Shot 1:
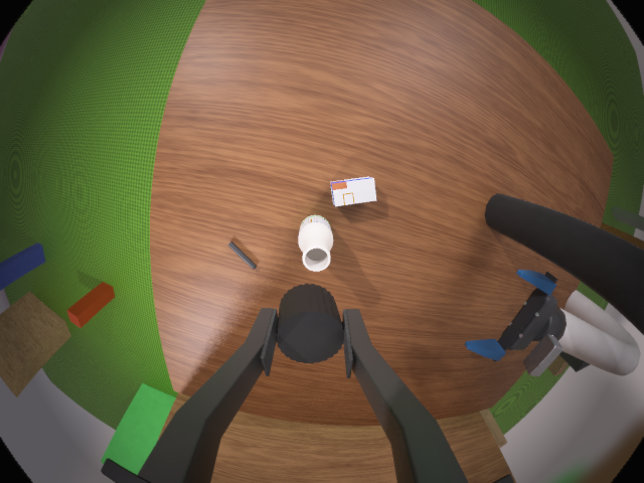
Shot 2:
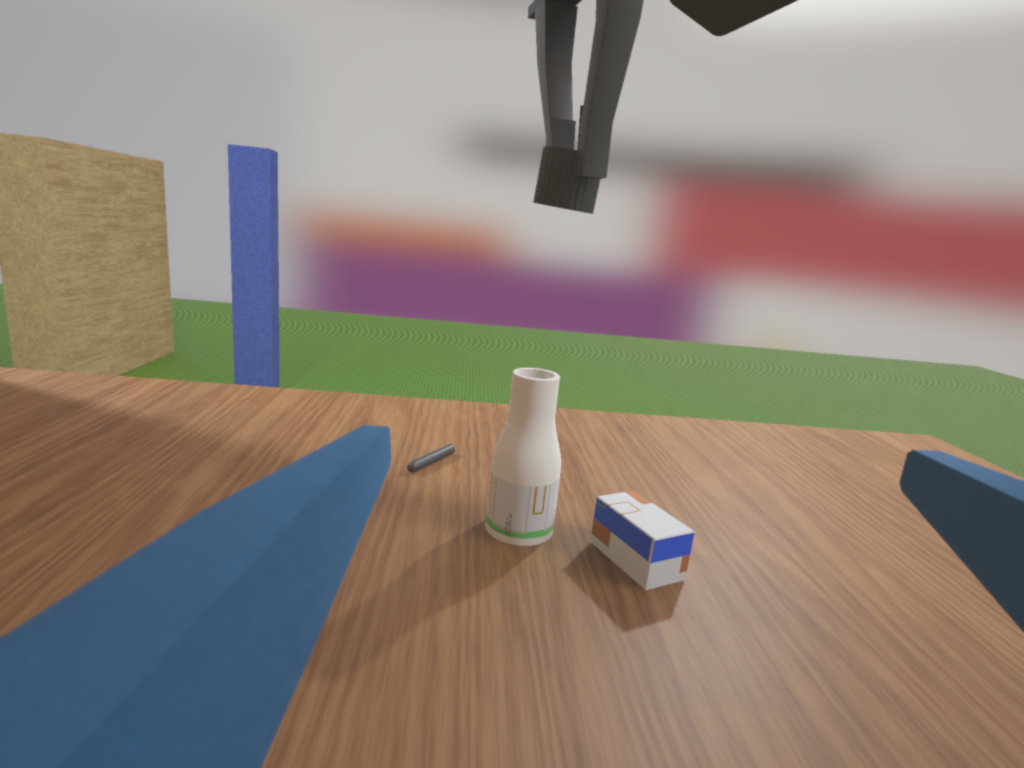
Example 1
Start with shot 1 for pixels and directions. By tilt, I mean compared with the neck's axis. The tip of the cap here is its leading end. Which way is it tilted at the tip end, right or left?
left

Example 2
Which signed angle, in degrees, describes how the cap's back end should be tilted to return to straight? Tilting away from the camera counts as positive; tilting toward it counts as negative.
+4°

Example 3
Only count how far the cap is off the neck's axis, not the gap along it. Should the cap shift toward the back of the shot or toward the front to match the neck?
Toward the back

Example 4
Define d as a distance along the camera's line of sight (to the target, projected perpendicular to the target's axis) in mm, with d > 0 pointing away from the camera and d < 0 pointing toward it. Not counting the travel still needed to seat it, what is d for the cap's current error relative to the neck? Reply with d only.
-7

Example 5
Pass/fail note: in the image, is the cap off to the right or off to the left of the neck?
Off to the left
